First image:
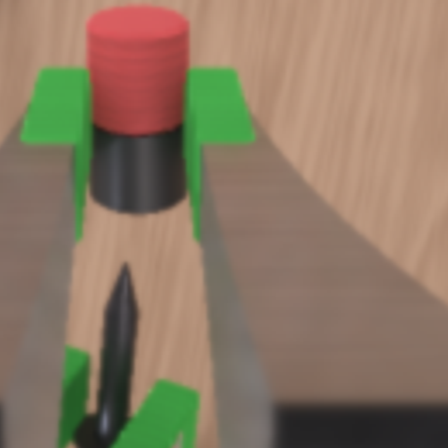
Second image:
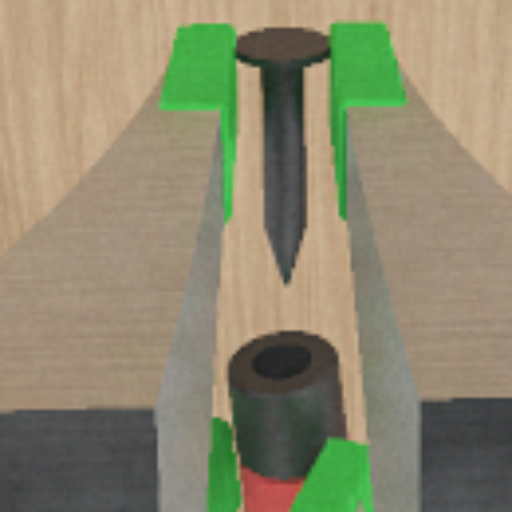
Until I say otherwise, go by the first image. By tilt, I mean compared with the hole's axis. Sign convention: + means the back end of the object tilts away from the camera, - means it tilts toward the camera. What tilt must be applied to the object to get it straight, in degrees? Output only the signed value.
-2.1
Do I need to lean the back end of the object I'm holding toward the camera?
Yes.
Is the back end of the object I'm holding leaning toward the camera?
No.
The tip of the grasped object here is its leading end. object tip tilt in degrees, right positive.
5.1
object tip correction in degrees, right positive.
-5.1
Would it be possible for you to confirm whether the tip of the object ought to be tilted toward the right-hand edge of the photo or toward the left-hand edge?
It ought to be tilted toward the left-hand edge.
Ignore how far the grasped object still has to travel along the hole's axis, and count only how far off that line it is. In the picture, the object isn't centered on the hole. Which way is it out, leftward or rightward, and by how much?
Leftward, 1.8 mm
